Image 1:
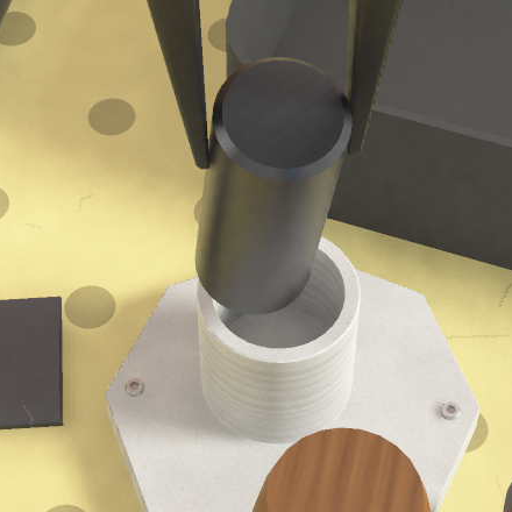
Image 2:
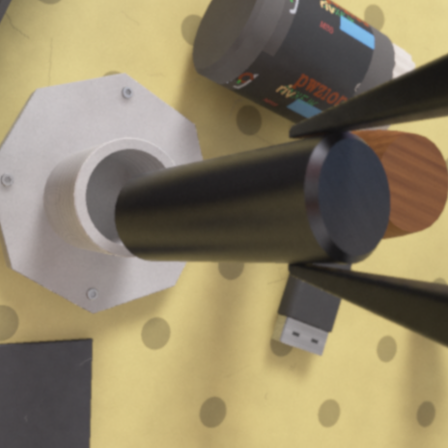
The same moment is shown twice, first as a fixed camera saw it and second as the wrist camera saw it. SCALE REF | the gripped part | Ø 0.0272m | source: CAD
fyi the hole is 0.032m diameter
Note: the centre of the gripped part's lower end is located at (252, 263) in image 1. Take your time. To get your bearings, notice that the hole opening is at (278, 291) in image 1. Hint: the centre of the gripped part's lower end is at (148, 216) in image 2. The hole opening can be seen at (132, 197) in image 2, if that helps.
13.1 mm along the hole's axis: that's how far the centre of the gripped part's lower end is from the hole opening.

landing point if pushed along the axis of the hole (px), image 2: (132, 216)
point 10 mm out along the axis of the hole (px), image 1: (278, 268)
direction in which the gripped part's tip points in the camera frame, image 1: [-0.06, 0.37, 0.93]
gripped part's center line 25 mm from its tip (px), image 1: (262, 217)
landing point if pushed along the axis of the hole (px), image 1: (252, 294)

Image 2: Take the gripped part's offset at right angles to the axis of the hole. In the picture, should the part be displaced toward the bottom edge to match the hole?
No

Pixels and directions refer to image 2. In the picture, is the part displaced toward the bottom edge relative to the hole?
Yes

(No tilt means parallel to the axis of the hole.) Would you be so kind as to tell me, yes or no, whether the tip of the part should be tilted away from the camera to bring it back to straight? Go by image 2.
Yes

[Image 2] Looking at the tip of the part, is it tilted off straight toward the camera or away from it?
Toward

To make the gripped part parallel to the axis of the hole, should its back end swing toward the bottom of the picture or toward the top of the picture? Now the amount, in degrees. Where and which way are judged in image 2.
4° down
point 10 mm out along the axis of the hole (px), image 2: (144, 196)
